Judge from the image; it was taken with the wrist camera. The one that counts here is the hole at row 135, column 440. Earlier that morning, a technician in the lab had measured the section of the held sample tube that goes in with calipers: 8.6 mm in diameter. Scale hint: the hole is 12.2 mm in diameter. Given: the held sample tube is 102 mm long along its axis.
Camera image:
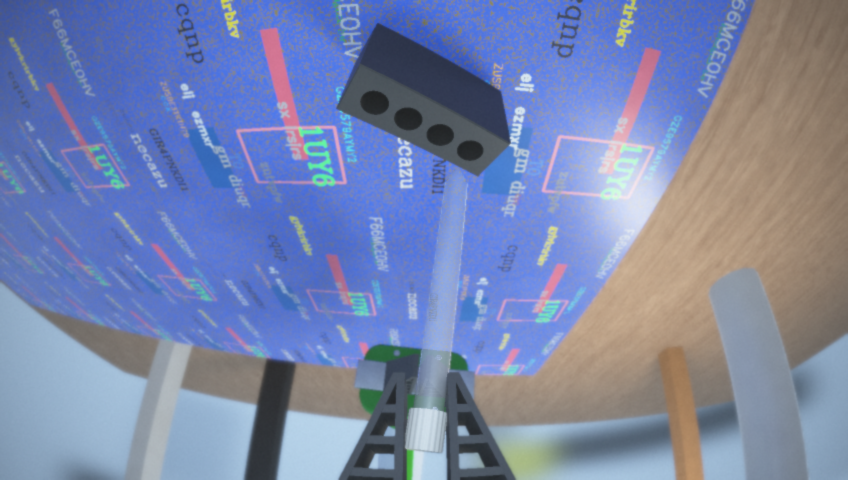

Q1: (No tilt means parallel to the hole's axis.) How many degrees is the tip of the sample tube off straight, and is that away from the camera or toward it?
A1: 3°, toward the camera
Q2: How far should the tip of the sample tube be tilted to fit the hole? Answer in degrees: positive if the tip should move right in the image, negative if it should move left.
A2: -5°
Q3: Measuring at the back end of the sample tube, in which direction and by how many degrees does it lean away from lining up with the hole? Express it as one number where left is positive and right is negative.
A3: +5°
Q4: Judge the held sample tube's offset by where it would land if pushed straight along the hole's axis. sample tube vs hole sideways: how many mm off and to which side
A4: 7.4 mm, right
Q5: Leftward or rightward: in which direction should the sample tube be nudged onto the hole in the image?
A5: Leftward
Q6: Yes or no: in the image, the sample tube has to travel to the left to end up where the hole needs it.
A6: Yes
